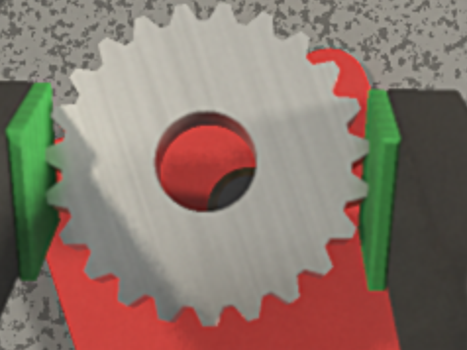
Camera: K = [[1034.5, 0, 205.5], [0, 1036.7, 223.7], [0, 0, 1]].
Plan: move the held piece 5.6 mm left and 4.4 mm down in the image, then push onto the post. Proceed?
No. That move goes the wrong way. Move the held piece 5.6 mm right and 4.4 mm down in the image. Then push it straight on.
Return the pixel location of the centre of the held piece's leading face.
(208, 173)
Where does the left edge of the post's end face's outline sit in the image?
(217, 207)
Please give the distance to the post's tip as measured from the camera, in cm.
14.6 cm
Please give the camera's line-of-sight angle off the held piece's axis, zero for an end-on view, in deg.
9
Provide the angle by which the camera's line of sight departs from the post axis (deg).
8
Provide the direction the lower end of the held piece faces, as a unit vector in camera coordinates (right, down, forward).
[0.04, 0.11, 0.99]
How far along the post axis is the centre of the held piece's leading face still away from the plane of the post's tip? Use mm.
Can't tell exactly when looking along the axis: roughly 0 to 10 mm. A side view would help.
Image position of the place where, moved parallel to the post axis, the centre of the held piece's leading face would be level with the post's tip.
(209, 176)
